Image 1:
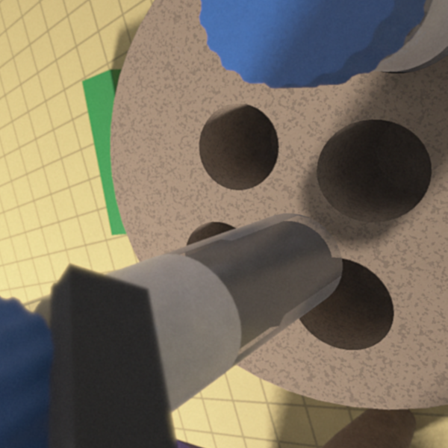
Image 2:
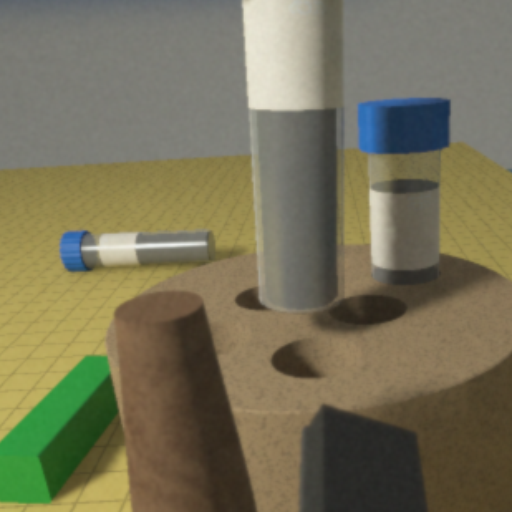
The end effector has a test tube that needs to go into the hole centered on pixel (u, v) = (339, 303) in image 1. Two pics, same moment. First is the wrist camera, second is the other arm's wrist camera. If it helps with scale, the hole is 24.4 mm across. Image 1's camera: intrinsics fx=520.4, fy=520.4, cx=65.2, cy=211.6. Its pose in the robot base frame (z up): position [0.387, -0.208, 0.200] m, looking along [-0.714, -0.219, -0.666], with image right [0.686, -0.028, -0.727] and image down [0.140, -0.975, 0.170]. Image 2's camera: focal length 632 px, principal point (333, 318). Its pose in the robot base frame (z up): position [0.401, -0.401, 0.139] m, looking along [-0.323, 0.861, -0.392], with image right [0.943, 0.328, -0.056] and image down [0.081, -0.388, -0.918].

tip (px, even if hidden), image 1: (292, 259)
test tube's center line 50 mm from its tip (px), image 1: (183, 316)
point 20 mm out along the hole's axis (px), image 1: (307, 328)
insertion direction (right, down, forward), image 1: [0.73, -0.17, 0.67]
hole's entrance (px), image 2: (316, 356)
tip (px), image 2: (302, 300)
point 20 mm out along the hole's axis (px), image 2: (311, 285)
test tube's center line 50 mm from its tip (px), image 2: (296, 113)
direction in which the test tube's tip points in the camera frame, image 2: [0.01, 0.93, 0.38]
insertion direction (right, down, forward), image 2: [0.06, 0.92, 0.39]
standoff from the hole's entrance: 10 mm
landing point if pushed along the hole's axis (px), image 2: (304, 334)
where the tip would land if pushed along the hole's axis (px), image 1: (309, 250)

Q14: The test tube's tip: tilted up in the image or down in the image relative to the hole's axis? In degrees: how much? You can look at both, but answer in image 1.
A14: down, 2 deg

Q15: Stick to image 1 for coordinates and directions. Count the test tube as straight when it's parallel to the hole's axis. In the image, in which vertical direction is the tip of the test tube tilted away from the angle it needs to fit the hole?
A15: Down

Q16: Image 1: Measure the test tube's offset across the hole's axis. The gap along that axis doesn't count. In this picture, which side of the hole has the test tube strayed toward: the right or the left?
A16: It has strayed toward the left.

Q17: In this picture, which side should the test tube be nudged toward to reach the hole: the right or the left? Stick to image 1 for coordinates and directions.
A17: It should be nudged toward the right.

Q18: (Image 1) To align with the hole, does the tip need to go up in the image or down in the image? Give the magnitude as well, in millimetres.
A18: down, 12 mm

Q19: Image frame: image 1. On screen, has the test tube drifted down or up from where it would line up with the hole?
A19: Up

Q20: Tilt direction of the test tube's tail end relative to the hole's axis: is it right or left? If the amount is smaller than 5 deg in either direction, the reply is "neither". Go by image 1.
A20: neither

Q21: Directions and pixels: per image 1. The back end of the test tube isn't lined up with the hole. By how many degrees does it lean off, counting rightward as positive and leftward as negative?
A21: +2°

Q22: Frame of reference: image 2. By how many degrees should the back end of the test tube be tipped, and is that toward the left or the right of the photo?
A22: 3°, toward the left.

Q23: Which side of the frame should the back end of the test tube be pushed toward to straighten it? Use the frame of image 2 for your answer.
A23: Left

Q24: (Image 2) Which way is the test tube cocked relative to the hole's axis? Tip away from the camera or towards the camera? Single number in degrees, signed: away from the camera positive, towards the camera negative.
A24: -1
